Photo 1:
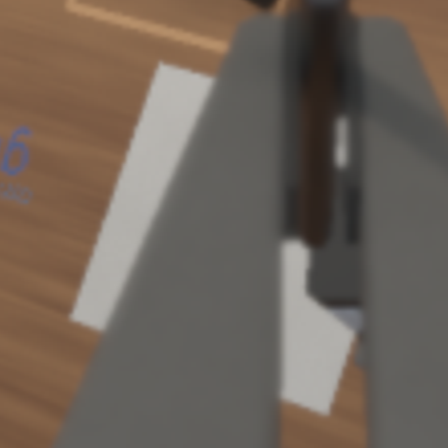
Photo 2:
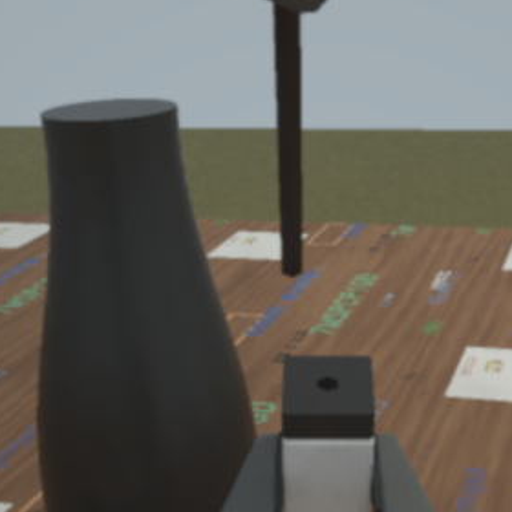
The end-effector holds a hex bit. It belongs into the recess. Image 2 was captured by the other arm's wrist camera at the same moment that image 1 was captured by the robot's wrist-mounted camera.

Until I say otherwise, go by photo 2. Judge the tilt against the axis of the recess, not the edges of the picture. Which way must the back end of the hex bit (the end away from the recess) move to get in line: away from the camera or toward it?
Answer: Away from the camera
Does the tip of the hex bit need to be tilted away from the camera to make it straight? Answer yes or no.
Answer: no
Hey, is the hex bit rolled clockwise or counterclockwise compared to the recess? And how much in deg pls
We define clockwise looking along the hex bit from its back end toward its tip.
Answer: Unclear from this view: probably between 2.0° counterclockwise and 32.0° counterclockwise. A closer look or another angle would help.
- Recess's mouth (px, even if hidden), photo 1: (378, 233)
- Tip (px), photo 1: (313, 234)
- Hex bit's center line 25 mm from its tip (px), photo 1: (316, 168)
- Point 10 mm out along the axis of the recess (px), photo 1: (353, 209)
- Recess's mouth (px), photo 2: (327, 383)
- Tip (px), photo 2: (291, 269)
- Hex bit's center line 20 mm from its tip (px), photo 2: (289, 170)
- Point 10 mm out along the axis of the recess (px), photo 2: (328, 333)
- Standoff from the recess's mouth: 21 mm
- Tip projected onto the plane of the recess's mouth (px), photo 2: (293, 382)
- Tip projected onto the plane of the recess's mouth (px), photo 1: (370, 284)
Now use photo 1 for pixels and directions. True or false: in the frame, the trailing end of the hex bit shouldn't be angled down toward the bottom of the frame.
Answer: True
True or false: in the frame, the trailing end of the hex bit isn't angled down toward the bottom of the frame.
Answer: False
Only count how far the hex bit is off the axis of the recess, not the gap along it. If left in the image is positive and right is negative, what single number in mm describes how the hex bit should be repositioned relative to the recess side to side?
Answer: -1 mm
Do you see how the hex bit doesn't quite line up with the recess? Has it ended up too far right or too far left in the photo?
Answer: It's ended up too far left.
